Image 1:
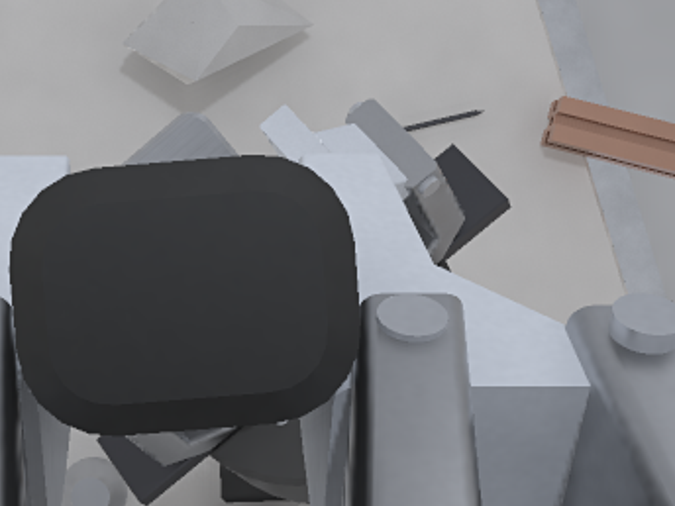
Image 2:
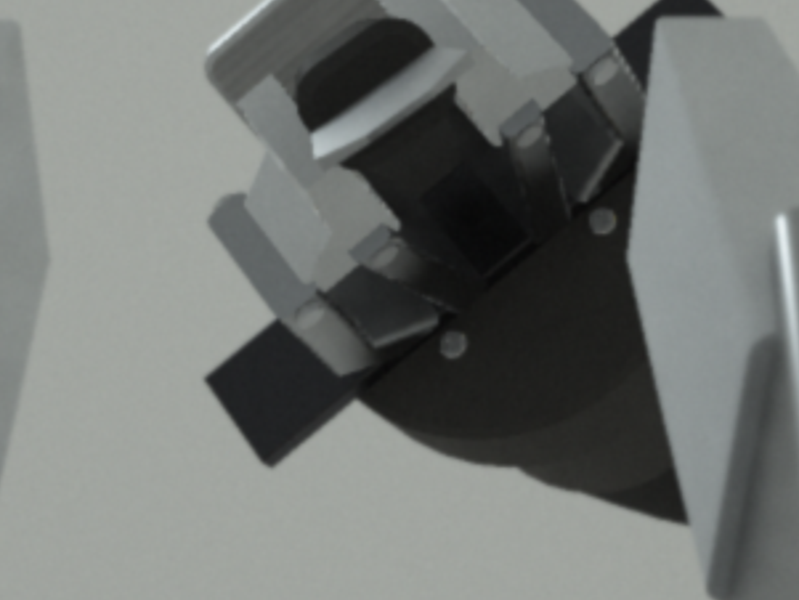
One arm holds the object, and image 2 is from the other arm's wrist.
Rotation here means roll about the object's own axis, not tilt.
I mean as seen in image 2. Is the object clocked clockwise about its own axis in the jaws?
Yes
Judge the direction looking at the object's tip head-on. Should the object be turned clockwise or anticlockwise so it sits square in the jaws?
Anticlockwise
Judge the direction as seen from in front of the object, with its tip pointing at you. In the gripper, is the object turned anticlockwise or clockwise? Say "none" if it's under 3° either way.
Clockwise
